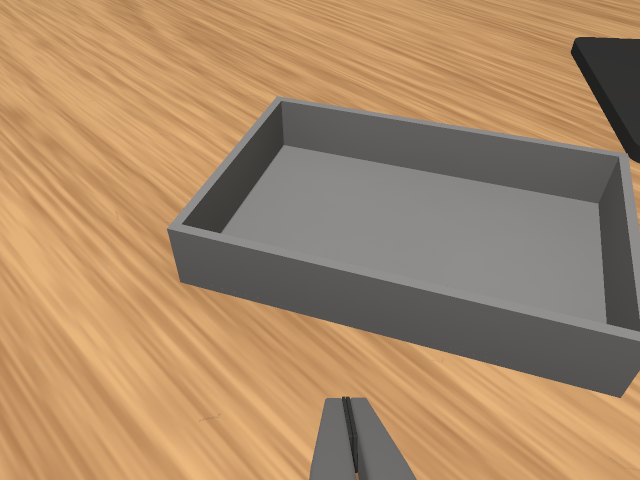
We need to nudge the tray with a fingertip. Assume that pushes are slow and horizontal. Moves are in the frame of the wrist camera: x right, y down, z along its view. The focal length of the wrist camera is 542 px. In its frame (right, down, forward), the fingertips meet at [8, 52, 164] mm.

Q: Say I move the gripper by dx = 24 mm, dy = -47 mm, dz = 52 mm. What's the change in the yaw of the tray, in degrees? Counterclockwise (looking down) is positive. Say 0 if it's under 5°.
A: 0
